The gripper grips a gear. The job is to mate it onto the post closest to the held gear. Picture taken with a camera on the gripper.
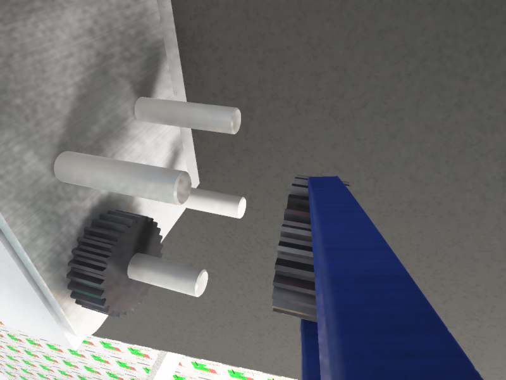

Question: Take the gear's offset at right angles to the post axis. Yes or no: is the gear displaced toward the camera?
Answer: No

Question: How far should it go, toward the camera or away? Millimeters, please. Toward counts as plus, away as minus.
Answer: +9 mm

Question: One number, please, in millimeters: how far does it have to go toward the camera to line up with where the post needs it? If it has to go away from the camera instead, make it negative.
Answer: +9 mm

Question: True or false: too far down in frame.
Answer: True

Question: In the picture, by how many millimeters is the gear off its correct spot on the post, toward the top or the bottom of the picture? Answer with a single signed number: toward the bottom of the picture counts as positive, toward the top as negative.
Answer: +9 mm

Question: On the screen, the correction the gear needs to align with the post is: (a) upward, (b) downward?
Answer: (a) upward

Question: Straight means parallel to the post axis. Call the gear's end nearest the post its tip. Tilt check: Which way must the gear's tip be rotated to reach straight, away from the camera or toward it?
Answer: The tip must be rotated 2.3° away from the camera.

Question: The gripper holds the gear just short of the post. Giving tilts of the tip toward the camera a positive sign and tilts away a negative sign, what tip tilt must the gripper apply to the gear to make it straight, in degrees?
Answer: -2.3°
